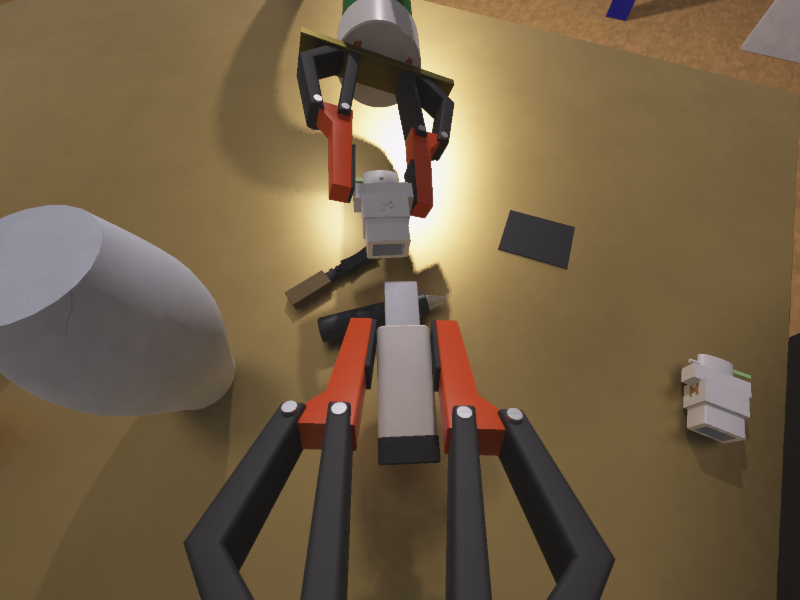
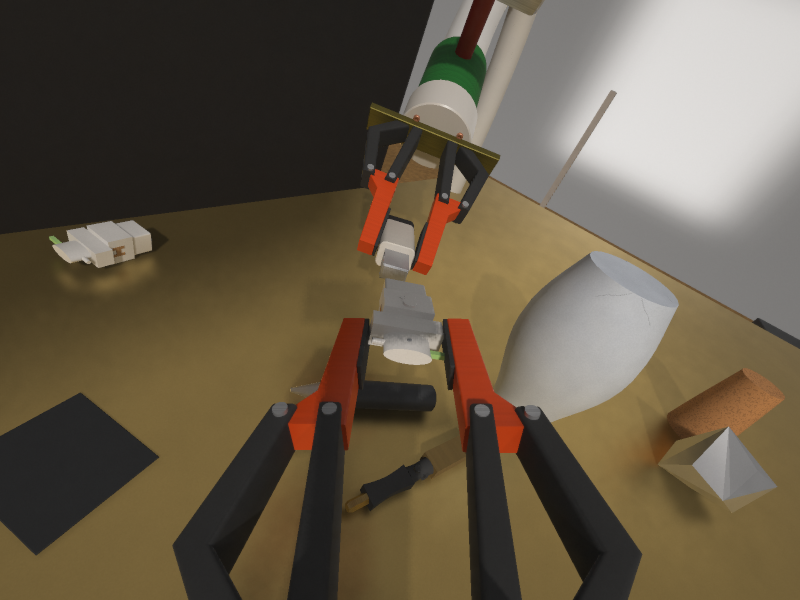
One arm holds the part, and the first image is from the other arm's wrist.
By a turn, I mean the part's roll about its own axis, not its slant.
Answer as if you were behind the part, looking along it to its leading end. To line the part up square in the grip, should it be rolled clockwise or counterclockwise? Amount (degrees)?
Counterclockwise, 14 degrees

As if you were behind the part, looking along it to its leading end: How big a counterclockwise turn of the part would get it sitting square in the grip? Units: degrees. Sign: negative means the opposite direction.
14

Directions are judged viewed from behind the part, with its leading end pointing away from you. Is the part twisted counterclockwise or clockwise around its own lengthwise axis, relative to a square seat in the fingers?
Clockwise

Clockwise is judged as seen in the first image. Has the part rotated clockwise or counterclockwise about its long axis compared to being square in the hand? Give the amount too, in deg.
Counterclockwise, 14 degrees
